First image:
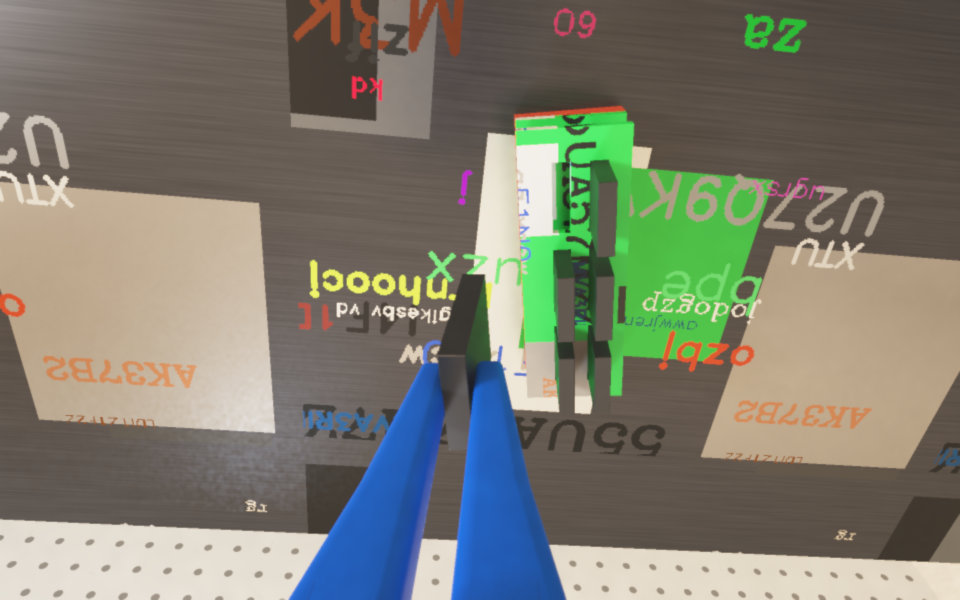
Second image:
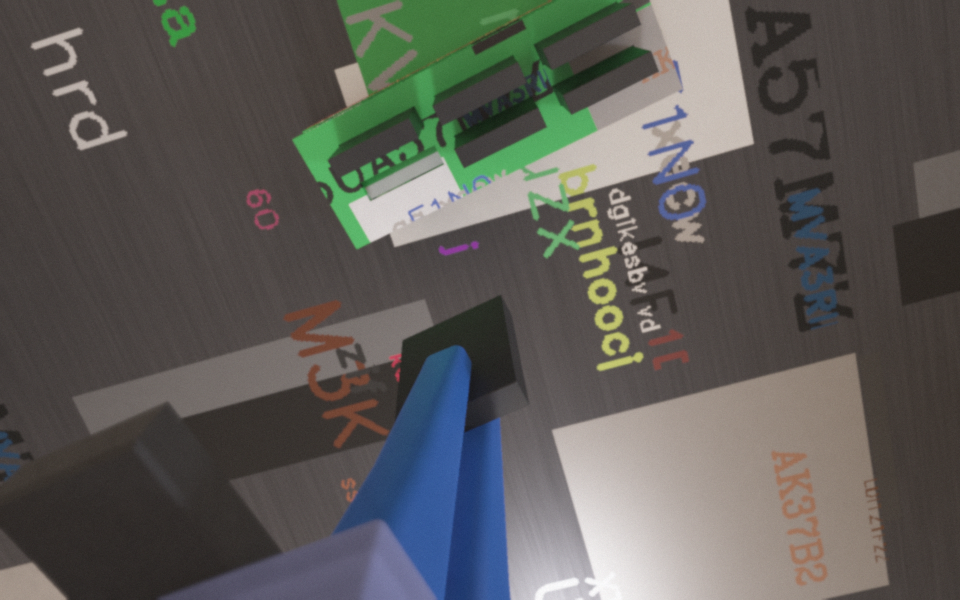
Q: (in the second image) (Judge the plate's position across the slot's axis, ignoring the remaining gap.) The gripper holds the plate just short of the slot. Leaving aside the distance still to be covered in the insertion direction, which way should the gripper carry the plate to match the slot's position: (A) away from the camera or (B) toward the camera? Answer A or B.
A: B
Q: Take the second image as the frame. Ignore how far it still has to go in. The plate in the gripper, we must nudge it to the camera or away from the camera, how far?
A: To the camera, 19.0 mm.
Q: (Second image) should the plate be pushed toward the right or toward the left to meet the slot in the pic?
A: toward the left
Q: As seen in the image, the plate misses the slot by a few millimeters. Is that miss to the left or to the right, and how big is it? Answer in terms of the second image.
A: To the right, 22.4 mm
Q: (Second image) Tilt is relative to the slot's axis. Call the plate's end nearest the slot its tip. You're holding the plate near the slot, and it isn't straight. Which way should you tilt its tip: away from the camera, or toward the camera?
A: away
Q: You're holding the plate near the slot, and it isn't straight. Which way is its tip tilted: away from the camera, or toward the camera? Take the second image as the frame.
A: toward
